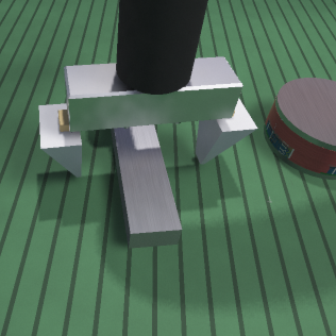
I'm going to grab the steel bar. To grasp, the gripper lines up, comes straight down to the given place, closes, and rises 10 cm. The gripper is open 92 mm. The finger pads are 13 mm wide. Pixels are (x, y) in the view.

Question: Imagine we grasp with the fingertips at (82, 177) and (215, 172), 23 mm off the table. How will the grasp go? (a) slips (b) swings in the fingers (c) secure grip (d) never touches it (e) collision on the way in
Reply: d
